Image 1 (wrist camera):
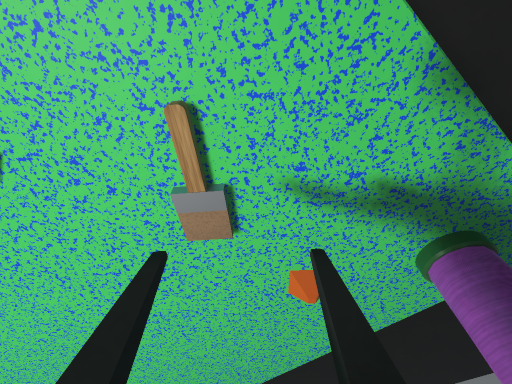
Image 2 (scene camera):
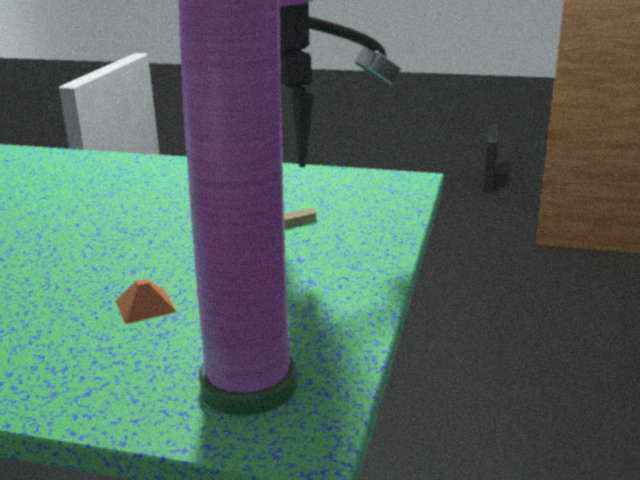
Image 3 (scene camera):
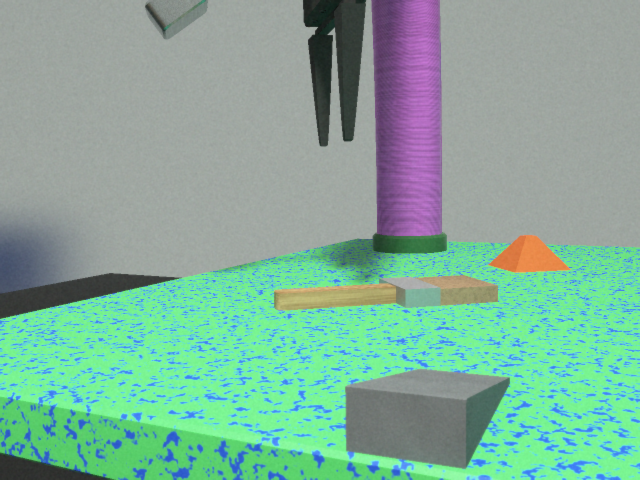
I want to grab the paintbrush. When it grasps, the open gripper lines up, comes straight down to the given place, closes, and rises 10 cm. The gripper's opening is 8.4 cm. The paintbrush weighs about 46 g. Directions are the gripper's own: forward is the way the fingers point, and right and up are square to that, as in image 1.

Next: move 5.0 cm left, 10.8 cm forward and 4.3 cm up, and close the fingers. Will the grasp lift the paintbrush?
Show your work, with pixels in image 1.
Open fingertips: (134, 119) and (233, 118)
Their height above the table: 0.9 cm
Way in: clear.
The fingers overlap it by 0.3 cm from their tips.
Width at the pads: 1.7 cm
Once gripped, the pads press on it head-on.
Weight: about 46 g
Center of mass: (199, 195), 8.3 cm horizontally from the middle of where it's gripped
The pads can hold that.
Answer: Yes.

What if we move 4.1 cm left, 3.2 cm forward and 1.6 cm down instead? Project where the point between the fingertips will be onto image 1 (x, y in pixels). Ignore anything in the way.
(185, 233)

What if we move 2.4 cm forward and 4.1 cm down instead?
(243, 263)
